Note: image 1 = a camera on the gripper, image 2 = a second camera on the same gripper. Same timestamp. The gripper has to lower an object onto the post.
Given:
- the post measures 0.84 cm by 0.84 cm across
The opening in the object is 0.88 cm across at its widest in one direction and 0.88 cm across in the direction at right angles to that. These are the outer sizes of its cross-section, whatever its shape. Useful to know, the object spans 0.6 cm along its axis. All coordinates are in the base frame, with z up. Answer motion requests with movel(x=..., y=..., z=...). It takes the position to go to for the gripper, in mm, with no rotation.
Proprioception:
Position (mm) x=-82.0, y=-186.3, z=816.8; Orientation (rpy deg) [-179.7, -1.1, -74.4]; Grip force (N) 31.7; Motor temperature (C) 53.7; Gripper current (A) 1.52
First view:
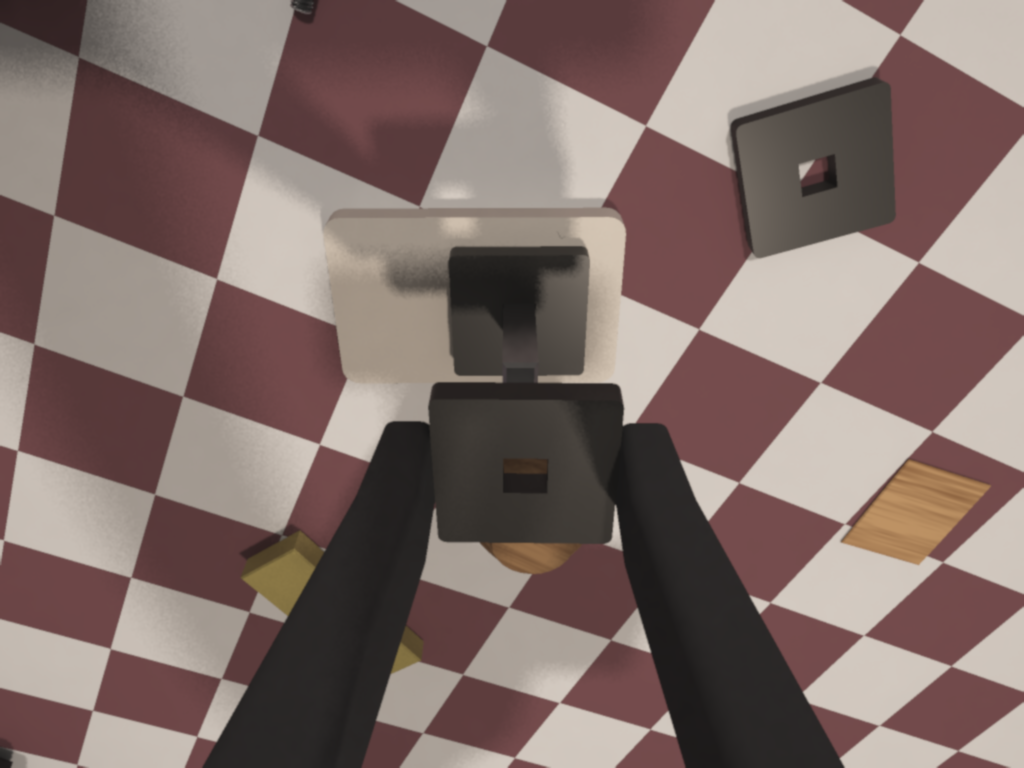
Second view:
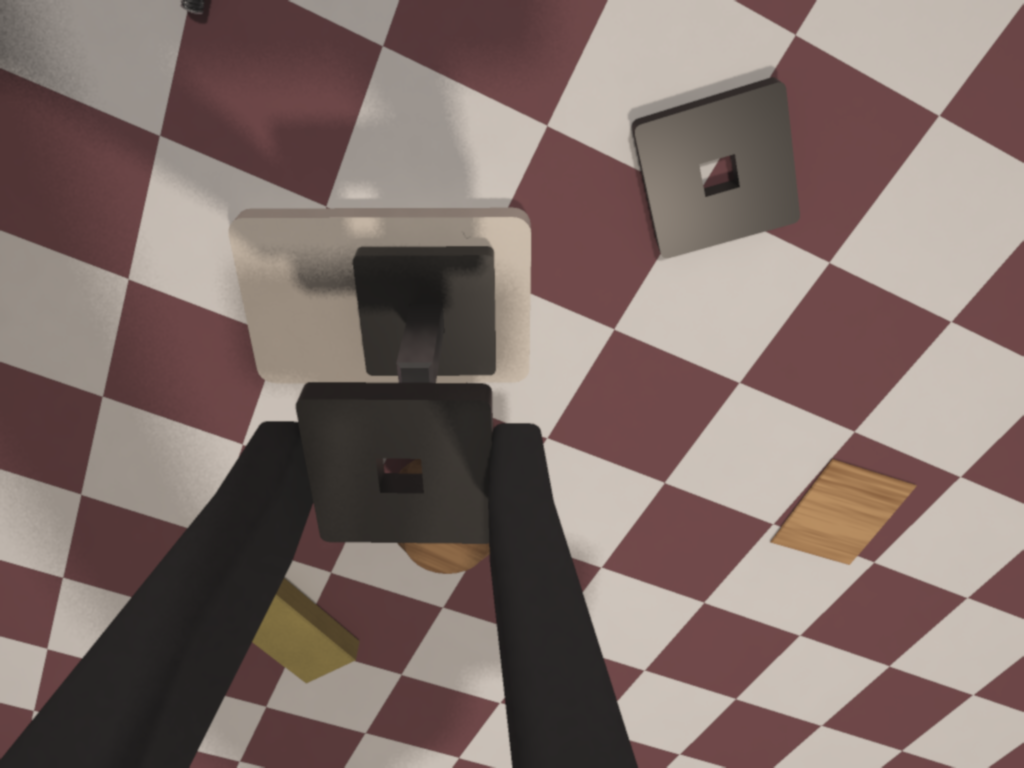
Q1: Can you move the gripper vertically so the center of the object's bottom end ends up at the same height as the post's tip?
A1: movel(x=-82.0, y=-186.3, z=788.1)
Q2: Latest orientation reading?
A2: [-179.7, -1.1, -74.4]
